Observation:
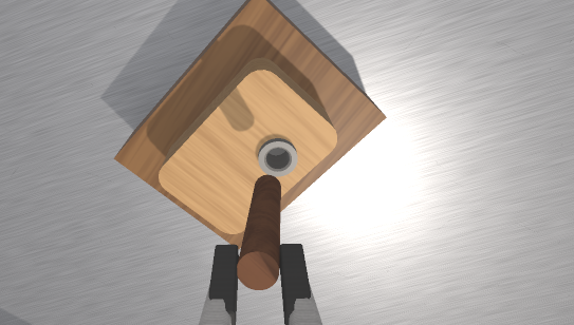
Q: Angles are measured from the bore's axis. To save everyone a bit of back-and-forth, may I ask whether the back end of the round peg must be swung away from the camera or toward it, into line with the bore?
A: Away
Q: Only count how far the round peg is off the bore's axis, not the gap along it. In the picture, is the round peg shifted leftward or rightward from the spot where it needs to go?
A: It's shifted leftward.
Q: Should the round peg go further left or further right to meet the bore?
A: right
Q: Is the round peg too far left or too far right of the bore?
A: left
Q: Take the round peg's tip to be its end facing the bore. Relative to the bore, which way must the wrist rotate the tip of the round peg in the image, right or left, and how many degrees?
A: Left, 3 degrees
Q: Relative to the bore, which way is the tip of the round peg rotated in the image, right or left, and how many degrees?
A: Right, 3 degrees
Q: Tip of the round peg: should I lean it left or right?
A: Left.
